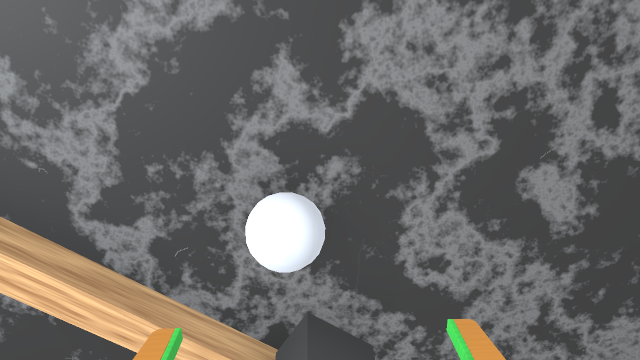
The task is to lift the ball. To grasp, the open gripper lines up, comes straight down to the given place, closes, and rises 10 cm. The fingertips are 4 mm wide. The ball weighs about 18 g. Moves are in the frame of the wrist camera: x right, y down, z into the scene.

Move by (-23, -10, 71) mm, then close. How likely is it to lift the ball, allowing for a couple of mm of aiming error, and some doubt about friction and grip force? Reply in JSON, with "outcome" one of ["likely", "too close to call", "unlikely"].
{"outcome": "too close to call"}

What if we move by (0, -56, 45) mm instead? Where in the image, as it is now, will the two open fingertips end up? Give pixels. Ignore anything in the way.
(223, 147) and (409, 142)

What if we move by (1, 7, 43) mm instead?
(224, 306) and (412, 300)
